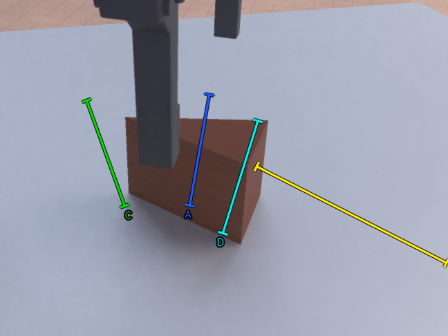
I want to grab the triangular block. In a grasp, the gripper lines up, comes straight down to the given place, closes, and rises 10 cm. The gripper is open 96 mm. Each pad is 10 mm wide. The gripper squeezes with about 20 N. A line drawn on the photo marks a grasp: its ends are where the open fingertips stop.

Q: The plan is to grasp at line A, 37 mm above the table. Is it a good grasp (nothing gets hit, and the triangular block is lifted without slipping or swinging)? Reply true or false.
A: true
